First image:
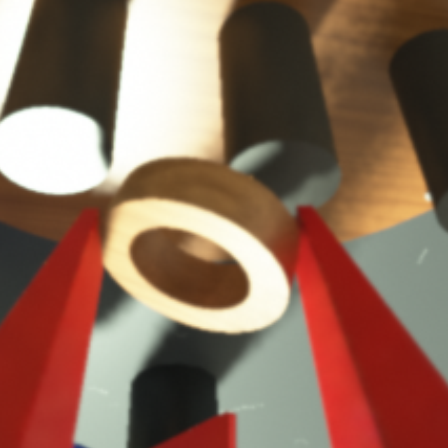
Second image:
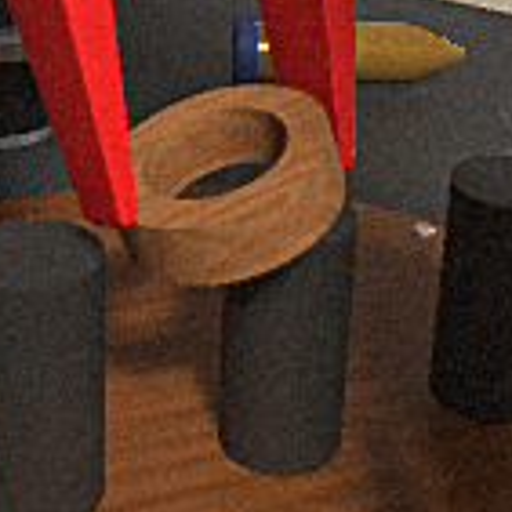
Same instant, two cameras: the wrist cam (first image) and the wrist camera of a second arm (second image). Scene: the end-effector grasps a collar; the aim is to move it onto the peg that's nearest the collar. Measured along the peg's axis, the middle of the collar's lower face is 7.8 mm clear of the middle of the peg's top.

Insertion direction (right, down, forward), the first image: [-0.01, -0.65, 0.76]
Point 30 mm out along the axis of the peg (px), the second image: (300,68)
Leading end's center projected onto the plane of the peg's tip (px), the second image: (231,245)
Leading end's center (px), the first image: (207,223)
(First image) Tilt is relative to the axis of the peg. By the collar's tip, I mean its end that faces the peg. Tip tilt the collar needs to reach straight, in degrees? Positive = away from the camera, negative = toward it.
-3°
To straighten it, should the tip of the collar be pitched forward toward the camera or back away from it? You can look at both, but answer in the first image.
The tip should be pitched forward toward the camera.
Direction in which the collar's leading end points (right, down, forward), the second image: [0.25, 0.84, 0.48]
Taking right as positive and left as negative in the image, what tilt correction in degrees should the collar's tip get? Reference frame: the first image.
-20°
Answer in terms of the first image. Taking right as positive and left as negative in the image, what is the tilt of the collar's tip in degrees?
20°
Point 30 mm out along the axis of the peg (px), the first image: (299,302)
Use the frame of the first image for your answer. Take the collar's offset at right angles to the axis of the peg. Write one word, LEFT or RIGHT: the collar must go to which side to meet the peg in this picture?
RIGHT
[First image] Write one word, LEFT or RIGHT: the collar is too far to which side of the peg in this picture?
LEFT
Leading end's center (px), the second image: (233,206)
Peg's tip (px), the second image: (292,214)
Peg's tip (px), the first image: (282,180)
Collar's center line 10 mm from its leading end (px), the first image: (192,260)
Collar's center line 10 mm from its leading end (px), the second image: (218,162)
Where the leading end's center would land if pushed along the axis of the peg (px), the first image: (207,195)
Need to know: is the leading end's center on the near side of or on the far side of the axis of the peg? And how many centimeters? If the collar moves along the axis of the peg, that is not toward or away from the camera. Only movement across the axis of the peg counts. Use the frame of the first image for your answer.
Far side, 0.3 cm
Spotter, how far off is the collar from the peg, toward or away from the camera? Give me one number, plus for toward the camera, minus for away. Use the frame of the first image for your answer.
-3 mm
